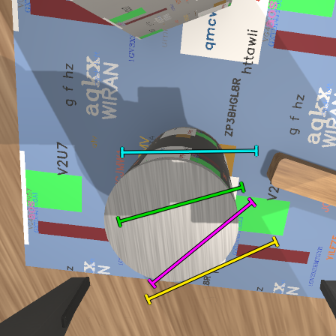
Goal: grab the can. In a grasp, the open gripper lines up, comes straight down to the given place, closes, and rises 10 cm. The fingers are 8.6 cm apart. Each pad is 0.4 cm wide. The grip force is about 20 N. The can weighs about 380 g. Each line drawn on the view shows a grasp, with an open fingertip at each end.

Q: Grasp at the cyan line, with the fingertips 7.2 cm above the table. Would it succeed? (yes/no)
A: no
